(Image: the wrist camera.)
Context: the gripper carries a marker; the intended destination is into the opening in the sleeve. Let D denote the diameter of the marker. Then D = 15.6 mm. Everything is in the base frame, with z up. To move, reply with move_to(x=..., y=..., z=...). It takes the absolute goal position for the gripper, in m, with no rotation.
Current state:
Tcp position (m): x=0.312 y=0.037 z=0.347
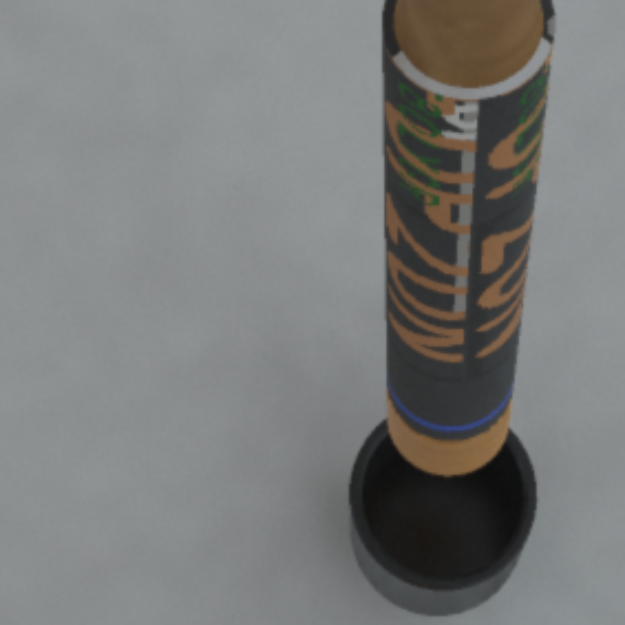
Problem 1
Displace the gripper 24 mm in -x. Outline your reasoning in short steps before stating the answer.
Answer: Now at x=0.312 y=0.037 z=0.347
Move by x=-0.024 y=0.000 z=0.000
x: 0.312 - 0.024 = 0.288
y: 0.037 + 0.000 = 0.037
z: 0.347 + 0.000 = 0.347
=> move_to(x=0.288, y=0.037, z=0.347)
